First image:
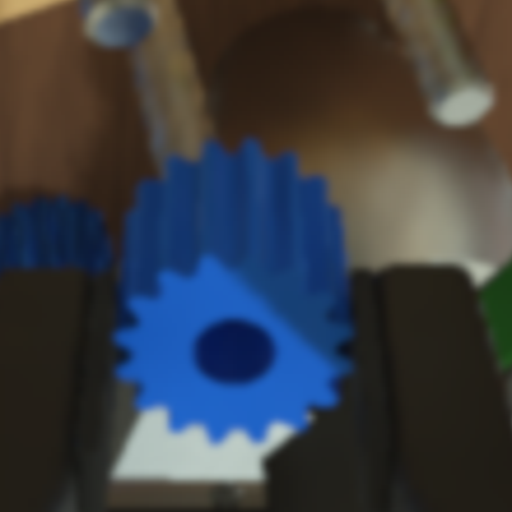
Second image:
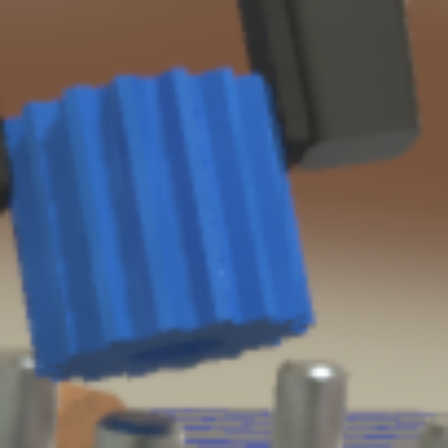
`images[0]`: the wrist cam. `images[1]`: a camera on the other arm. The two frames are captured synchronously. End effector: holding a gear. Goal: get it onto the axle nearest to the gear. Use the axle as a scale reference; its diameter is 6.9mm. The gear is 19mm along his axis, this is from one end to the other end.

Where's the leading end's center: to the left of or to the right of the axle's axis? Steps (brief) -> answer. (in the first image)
Leading end at (234, 231), axle at (200, 199)
Gap along the axis ≈ 5.2 mm
Pushed straight on, it lands at (222, 190)
Its miss has a component of 23.8 px to the right
Scale that way ≈ 9.81 px/mm
Offset = 23.8 / 9.81 = 2.4 mm
=> Right

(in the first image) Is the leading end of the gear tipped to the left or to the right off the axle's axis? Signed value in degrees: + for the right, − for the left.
+10

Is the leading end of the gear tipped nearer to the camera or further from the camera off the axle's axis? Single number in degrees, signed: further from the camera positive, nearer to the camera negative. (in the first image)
+21
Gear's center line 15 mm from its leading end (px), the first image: (234, 323)
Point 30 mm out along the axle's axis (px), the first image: (273, 454)
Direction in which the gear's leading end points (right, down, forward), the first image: [-0.01, -0.43, 0.90]
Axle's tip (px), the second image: (141, 417)
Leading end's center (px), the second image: (177, 350)
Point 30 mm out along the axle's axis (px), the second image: (182, 27)
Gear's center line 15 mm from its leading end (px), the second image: (144, 164)
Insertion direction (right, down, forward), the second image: [-0.11, 0.99, 0.05]
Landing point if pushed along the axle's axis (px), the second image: (170, 417)

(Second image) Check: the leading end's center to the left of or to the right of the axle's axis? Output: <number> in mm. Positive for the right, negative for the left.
+2.2
